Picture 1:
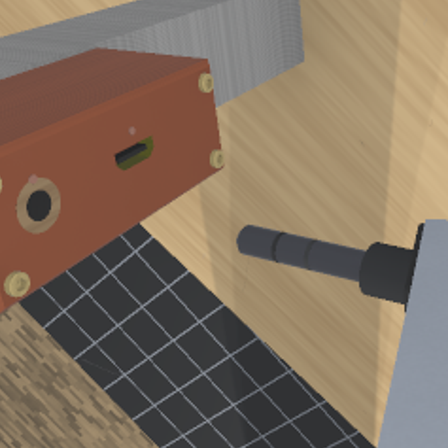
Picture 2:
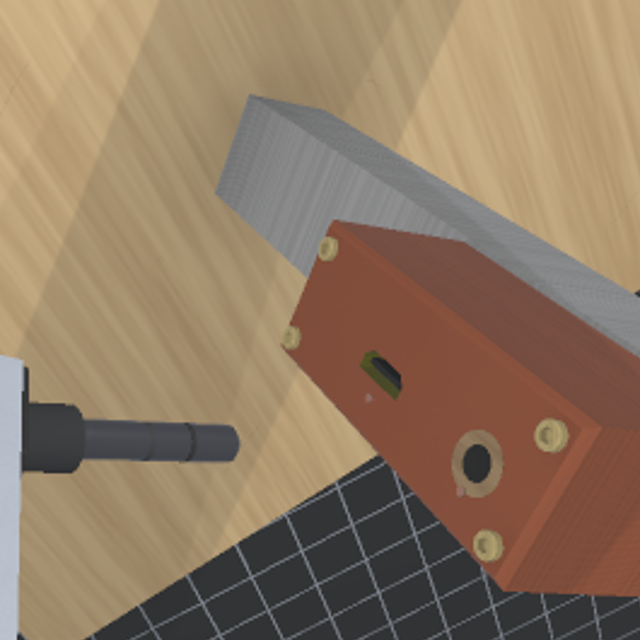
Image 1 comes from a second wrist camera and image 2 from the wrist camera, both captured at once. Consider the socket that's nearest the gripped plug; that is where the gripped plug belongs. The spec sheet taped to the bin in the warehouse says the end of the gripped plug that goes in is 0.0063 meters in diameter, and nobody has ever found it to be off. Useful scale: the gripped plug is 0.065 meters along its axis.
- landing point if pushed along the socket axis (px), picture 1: x=37, y=206
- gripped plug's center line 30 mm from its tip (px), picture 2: x=69, y=438
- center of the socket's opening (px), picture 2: x=476, y=463
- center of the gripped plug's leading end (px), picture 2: x=231, y=443
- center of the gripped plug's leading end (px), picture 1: x=243, y=238

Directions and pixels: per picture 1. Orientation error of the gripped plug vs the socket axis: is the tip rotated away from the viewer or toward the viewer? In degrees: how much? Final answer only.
away, 5 degrees

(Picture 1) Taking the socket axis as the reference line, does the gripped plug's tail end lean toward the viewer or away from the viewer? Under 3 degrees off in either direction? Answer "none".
toward
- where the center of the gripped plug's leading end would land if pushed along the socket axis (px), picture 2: x=478, y=465

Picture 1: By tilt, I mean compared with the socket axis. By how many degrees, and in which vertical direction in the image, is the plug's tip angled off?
4° up

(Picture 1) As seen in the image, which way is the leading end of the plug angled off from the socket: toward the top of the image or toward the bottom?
top
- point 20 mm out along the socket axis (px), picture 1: x=117, y=217
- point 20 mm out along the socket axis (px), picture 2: x=384, y=455
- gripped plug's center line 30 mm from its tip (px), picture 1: x=372, y=268
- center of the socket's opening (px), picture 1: x=39, y=205

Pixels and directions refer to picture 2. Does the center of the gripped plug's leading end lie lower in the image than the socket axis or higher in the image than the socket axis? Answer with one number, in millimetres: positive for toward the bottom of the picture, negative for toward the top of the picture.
+0.3

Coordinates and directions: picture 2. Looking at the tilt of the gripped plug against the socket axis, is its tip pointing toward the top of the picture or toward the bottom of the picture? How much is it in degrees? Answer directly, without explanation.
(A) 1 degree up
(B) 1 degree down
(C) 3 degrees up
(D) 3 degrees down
C

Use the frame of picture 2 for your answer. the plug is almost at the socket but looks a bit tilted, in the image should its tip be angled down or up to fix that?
its tip should be angled down.
